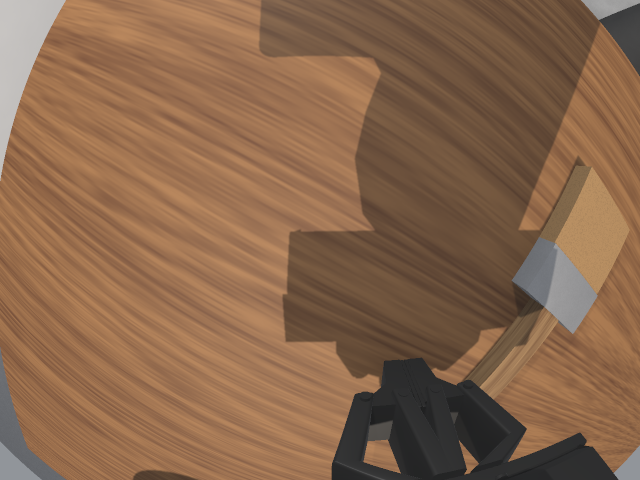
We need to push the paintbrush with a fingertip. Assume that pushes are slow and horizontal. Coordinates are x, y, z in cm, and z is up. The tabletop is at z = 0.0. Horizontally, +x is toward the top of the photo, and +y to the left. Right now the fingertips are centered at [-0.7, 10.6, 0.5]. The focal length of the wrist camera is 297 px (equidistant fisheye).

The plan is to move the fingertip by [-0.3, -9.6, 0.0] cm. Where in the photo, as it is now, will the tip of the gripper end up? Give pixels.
[548, 357]

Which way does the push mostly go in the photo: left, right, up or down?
right

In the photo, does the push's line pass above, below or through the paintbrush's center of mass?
Below it

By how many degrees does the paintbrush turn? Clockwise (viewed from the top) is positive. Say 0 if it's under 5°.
-42

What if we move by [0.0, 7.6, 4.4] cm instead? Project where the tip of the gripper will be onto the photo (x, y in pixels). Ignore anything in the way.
[221, 446]

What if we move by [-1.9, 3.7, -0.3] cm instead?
[324, 404]
